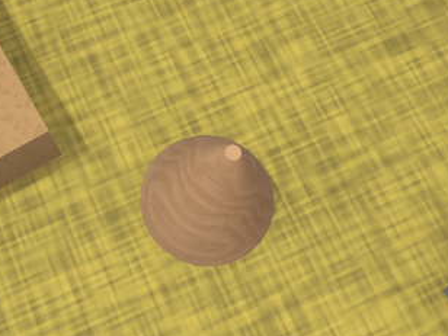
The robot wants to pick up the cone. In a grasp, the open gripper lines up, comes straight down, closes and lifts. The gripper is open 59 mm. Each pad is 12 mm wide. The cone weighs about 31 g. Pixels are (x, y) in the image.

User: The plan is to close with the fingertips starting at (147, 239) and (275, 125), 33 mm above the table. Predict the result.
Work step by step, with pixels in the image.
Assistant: Way in: clear.
The fingers overlap it by 31 mm from their tips.
Width at the pads: 27 mm
Once gripped, the pads press on it about 20° from head-on.
Weight: about 31 g
Center of mass: (212, 189), 1 mm horizontally from the middle of where it's gripped
The pads can hold that.
Answer: It's held firmly, and lifts cleanly.
